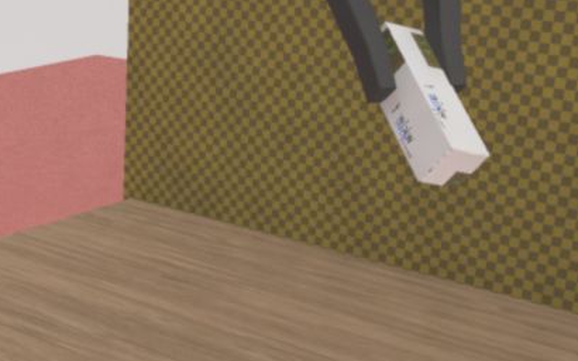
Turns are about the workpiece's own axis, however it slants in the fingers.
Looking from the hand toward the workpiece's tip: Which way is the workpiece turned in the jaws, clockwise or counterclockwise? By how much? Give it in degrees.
counterclockwise, 18°

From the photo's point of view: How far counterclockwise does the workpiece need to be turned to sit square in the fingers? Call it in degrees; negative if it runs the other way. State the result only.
+18

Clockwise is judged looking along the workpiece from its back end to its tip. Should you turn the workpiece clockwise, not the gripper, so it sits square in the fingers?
yes

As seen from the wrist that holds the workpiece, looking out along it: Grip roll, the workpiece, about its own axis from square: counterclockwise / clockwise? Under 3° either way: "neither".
counterclockwise
